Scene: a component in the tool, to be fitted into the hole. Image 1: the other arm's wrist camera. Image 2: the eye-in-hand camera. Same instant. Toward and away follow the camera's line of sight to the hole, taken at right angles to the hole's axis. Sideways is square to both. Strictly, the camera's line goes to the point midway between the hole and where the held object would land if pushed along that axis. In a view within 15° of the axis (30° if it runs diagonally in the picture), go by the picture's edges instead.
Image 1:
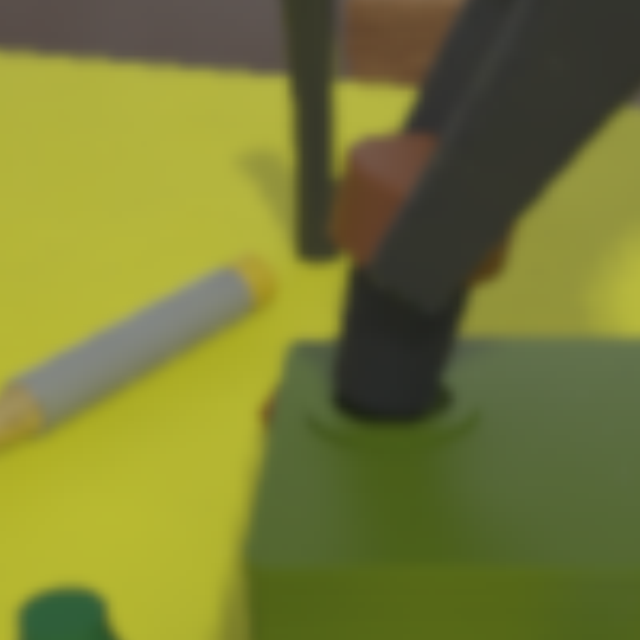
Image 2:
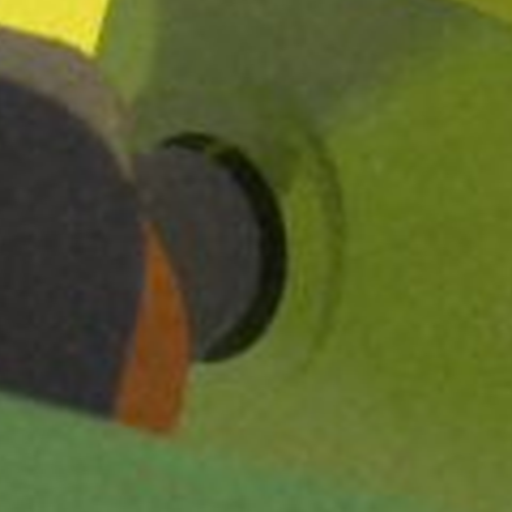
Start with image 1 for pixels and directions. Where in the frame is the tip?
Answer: (384, 386)

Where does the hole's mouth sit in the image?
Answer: (392, 398)

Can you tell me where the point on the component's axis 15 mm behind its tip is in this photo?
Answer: (401, 314)

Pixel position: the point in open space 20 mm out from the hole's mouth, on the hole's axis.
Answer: (390, 298)

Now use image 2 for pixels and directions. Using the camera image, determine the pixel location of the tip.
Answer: (171, 245)

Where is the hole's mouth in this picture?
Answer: (196, 246)

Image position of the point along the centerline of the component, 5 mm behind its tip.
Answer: (148, 258)

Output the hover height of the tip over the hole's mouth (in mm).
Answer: 2.5 mm

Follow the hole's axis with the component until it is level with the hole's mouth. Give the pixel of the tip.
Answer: (186, 241)

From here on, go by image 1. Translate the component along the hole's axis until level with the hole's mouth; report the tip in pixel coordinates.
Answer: (384, 398)

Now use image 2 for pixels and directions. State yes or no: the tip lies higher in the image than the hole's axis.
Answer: Yes

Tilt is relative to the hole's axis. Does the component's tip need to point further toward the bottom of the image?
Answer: Yes

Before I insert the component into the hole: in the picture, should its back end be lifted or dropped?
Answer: Lifted

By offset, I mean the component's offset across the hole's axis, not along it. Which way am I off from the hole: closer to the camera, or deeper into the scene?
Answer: Deeper into the scene.

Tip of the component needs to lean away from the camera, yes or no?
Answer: No

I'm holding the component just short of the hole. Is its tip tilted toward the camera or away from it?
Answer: Away from the camera.
